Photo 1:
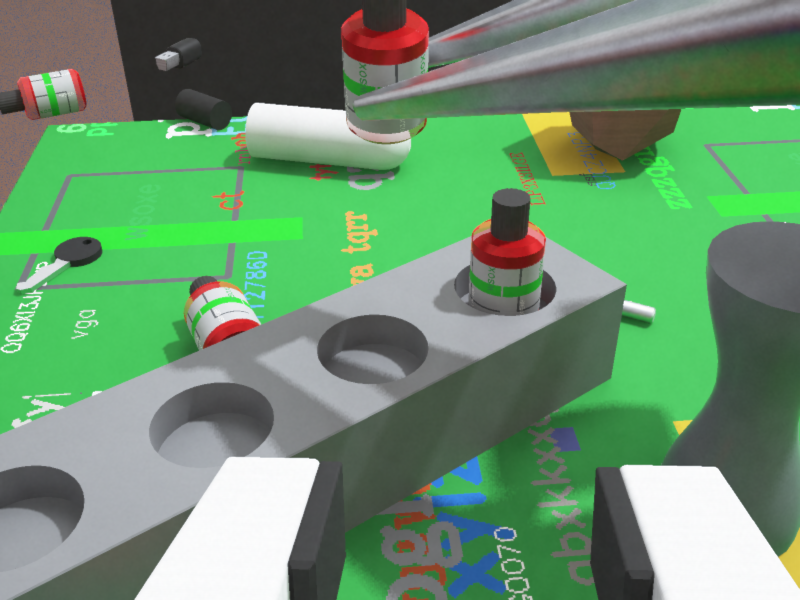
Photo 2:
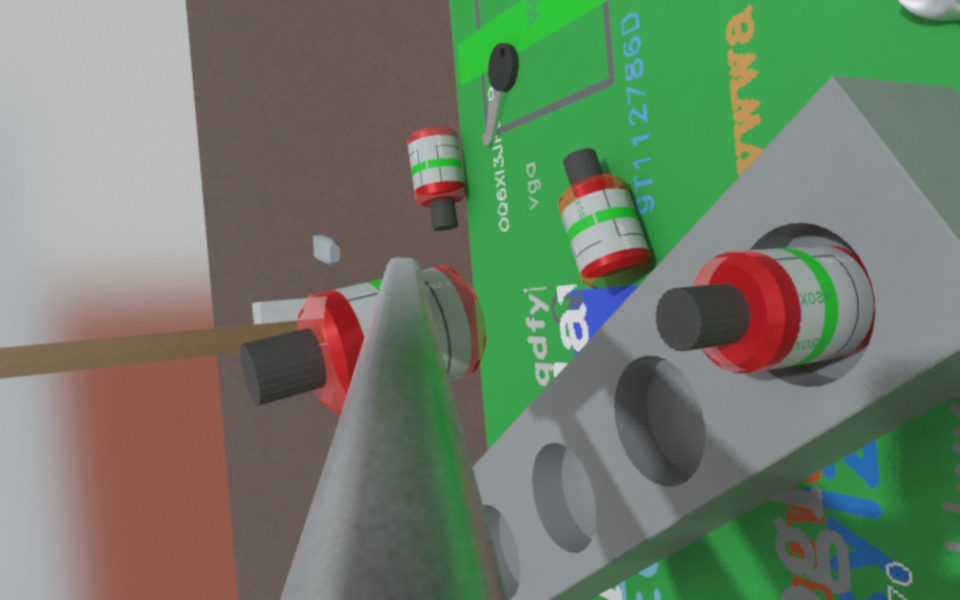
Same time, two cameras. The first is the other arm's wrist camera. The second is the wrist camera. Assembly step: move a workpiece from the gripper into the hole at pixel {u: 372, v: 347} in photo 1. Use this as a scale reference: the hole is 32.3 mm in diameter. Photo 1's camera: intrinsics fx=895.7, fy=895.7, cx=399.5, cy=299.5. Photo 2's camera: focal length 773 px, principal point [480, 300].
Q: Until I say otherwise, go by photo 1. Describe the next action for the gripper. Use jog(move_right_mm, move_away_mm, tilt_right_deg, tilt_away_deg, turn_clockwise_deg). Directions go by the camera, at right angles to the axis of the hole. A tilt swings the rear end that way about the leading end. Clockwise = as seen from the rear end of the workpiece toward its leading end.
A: jog(-5.6, -30.4, 0, 8, 0)
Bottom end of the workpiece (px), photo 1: [386, 125]
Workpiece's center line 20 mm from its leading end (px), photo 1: [385, 61]
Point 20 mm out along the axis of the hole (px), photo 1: [370, 290]
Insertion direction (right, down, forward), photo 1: [0.01, 0.81, 0.58]
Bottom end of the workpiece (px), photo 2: [462, 318]
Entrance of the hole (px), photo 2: [656, 420]
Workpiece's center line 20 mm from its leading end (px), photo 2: [371, 342]
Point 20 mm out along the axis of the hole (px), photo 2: [591, 433]
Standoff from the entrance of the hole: 5.53 cm
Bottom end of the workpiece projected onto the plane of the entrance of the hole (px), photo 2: [667, 297]
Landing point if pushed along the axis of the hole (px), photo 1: [389, 287]
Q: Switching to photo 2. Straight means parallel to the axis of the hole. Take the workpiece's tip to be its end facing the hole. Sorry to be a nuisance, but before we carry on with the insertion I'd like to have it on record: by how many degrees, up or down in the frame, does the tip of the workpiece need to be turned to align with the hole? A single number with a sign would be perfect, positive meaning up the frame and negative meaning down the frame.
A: -7.9°
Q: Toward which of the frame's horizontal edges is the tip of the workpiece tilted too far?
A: Toward the top edge
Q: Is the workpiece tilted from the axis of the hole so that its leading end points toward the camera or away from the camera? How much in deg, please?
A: 1.7 deg toward
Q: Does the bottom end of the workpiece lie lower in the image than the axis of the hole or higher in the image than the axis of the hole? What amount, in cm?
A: 2.87 cm higher
